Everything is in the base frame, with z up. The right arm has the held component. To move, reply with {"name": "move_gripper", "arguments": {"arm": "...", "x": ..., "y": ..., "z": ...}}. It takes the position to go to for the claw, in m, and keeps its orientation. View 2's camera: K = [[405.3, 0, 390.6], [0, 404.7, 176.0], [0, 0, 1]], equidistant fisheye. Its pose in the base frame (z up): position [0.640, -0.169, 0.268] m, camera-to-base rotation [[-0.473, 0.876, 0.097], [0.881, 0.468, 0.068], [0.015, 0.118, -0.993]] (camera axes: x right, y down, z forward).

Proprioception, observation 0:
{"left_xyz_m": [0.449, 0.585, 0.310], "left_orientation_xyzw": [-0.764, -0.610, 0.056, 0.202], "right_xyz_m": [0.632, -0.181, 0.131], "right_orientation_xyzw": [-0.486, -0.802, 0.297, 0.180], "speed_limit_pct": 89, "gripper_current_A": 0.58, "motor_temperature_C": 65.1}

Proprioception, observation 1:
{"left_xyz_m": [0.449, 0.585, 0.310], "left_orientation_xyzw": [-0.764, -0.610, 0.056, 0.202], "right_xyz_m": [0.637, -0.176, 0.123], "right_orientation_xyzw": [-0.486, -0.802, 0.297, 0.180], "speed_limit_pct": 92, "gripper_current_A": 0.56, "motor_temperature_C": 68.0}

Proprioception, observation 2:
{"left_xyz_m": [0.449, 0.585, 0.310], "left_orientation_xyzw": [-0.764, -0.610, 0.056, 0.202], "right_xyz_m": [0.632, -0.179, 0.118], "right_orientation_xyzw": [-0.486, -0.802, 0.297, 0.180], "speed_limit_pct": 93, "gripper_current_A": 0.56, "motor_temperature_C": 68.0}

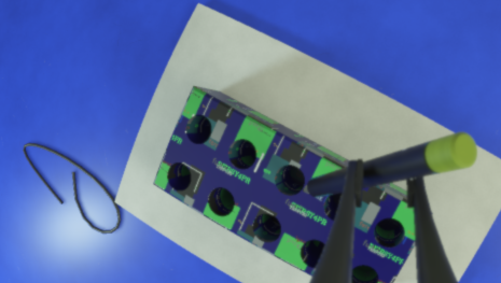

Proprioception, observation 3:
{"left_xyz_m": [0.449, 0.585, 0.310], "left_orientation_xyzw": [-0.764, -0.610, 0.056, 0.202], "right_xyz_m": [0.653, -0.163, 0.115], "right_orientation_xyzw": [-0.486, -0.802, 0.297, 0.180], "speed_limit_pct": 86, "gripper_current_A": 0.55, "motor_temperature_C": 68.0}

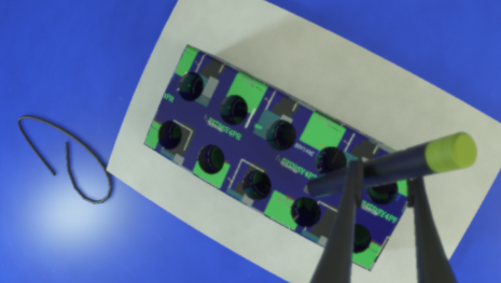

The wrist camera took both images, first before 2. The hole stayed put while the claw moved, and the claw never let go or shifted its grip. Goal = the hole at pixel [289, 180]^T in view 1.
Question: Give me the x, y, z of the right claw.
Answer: [0.653, -0.163, 0.115]

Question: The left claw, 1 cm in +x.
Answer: {"name": "move_gripper", "arguments": {"arm": "left", "x": 0.459, "y": 0.585, "z": 0.310}}
